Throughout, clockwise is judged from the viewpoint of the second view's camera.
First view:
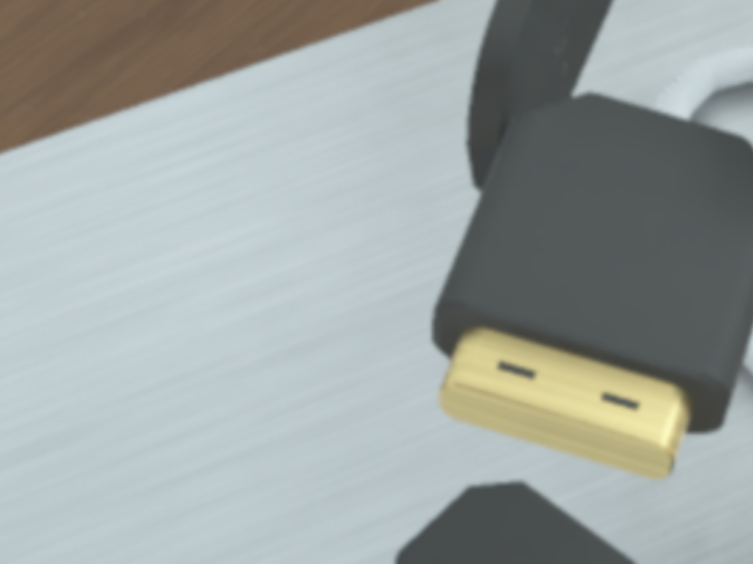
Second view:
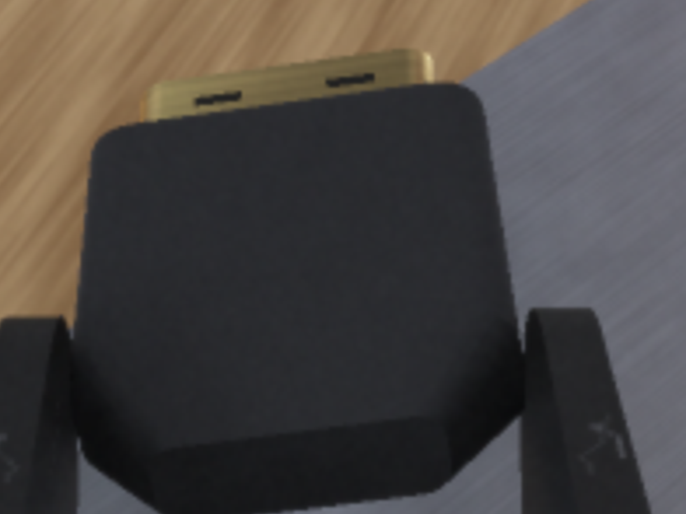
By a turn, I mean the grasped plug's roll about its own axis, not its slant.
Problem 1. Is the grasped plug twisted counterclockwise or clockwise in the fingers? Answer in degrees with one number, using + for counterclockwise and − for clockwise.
8.1
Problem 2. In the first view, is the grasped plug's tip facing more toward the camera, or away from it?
toward
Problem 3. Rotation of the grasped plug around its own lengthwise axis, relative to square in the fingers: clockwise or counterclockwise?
counterclockwise
